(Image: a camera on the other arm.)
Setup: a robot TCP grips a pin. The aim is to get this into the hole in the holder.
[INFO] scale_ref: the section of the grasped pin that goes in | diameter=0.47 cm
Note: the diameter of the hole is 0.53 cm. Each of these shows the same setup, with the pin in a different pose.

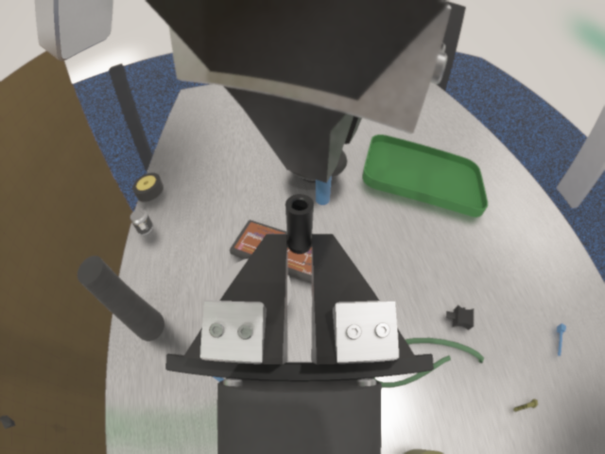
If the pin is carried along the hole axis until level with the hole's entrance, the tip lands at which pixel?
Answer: (322, 200)

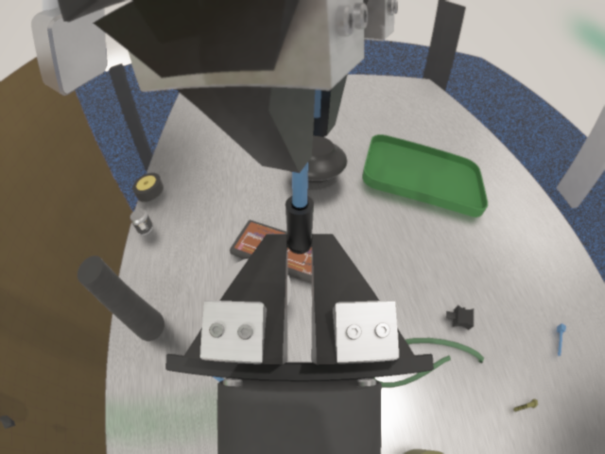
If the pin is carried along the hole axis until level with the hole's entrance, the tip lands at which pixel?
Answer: (299, 203)

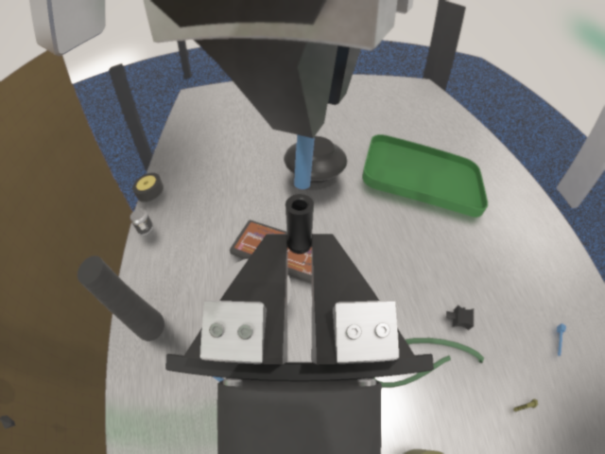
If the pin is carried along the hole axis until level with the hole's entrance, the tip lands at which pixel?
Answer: (301, 205)

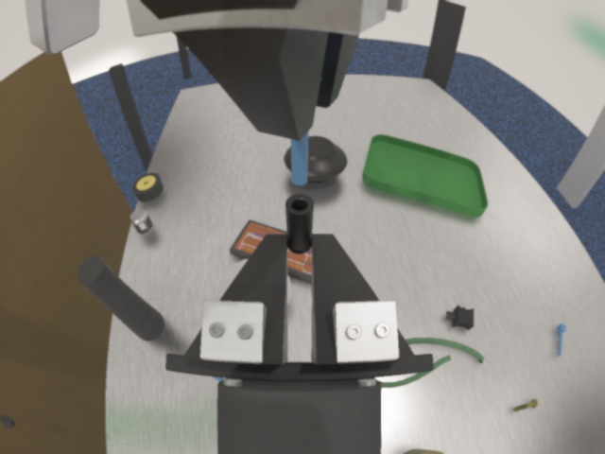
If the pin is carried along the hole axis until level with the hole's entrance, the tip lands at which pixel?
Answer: (299, 204)

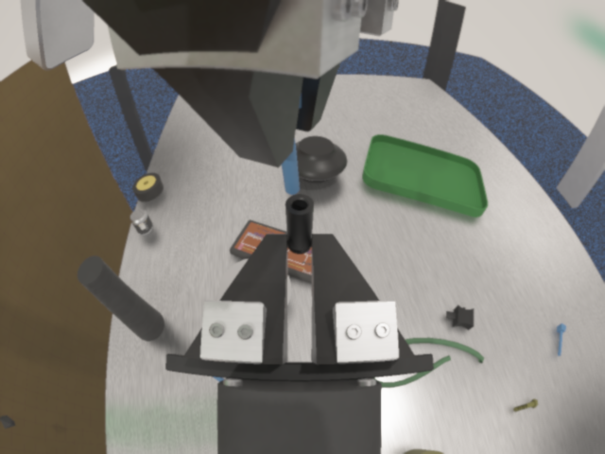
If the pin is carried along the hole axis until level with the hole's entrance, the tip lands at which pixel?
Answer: (292, 198)

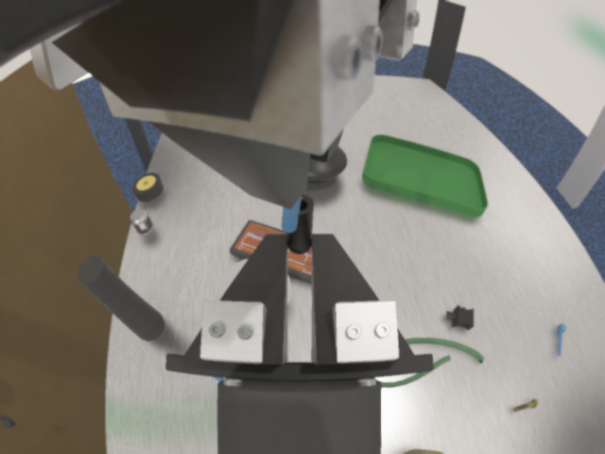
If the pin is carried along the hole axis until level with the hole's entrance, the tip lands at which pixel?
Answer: (289, 227)

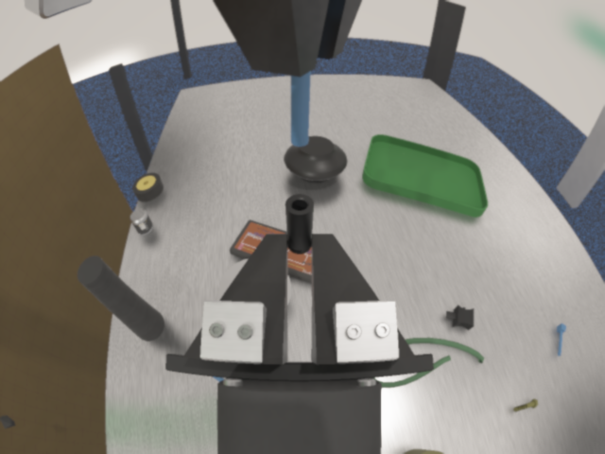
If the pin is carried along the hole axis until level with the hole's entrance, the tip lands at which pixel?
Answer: (299, 204)

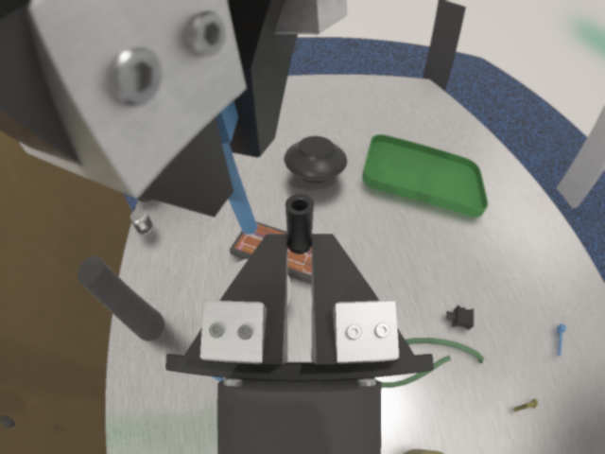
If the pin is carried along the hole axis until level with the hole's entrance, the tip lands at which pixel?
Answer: (251, 237)
